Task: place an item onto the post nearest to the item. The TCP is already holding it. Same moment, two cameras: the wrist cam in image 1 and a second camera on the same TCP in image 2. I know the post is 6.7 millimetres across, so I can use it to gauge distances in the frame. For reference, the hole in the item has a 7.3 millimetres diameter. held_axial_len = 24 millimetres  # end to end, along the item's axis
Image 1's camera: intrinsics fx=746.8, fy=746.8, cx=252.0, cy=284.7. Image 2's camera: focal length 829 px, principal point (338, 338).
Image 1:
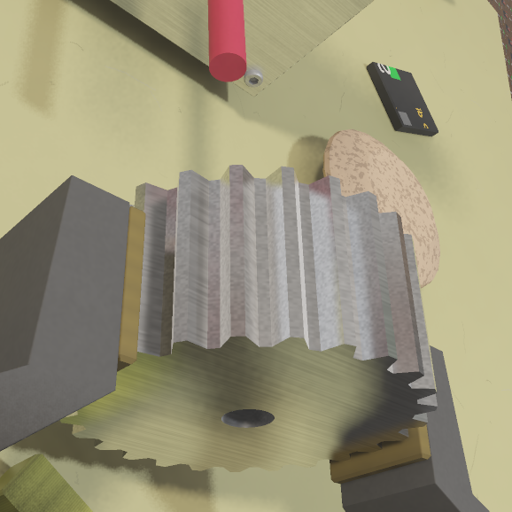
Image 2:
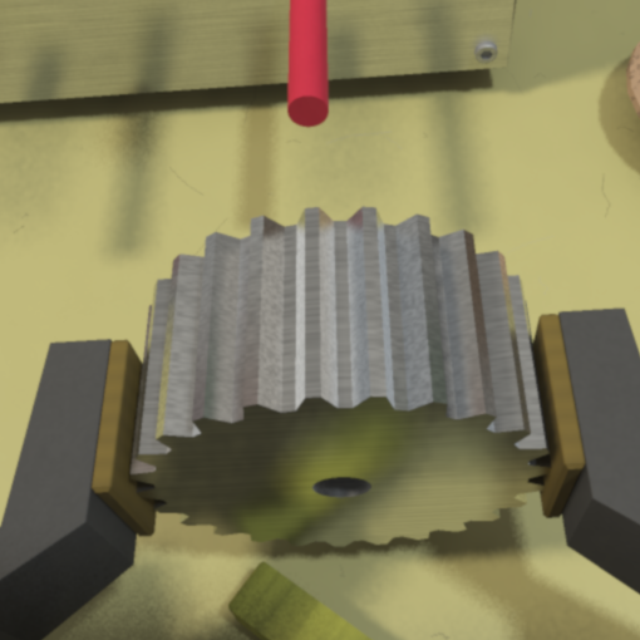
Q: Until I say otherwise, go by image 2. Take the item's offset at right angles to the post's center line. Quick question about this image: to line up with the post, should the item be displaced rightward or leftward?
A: It should be displaced leftward.

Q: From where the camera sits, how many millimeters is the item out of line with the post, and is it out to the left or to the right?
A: 4.2 mm, to the right

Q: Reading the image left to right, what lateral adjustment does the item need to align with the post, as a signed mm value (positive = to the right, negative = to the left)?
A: -4.2 mm

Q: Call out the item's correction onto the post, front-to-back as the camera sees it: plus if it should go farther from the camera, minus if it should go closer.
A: -1.7 mm

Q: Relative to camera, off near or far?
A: Far

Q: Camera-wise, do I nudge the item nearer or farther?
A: nearer

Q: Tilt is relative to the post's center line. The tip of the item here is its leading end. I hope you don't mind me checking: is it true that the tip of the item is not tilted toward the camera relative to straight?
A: No

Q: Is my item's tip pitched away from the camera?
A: No.
